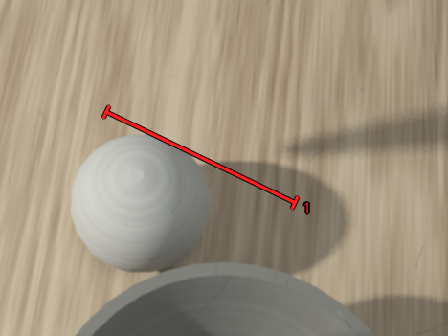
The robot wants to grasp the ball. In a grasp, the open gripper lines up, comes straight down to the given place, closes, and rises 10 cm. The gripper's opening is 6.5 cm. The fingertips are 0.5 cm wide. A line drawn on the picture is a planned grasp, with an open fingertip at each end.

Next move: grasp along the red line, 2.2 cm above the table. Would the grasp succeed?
No.
